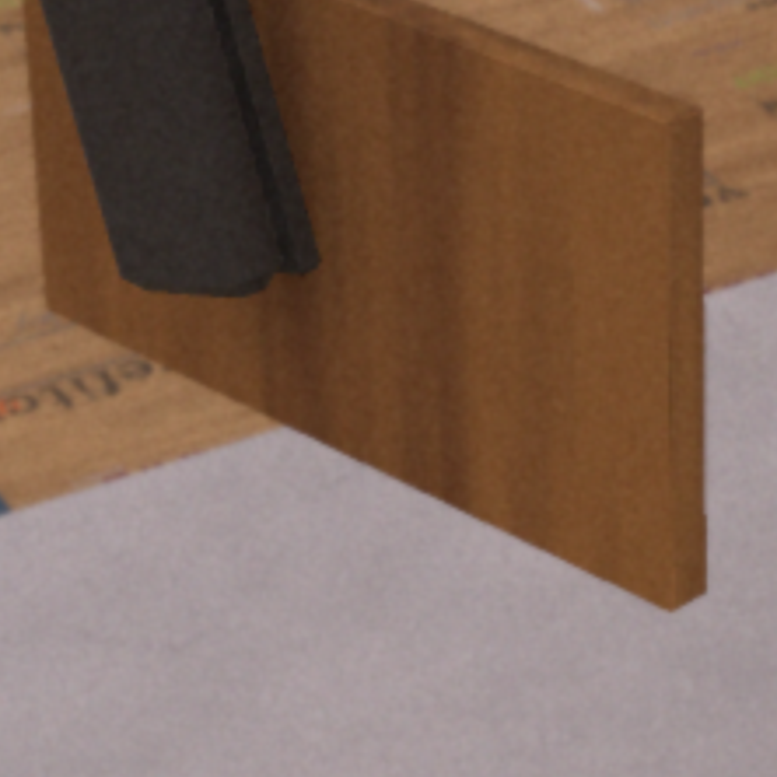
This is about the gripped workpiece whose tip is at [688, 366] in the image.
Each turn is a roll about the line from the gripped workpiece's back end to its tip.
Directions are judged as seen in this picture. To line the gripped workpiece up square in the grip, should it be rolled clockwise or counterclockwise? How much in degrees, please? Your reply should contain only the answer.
Counterclockwise, 3 degrees
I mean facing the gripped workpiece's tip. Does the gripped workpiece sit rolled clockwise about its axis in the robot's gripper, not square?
Yes
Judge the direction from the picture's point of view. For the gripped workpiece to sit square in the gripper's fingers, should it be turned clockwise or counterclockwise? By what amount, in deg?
Counterclockwise, 3 degrees
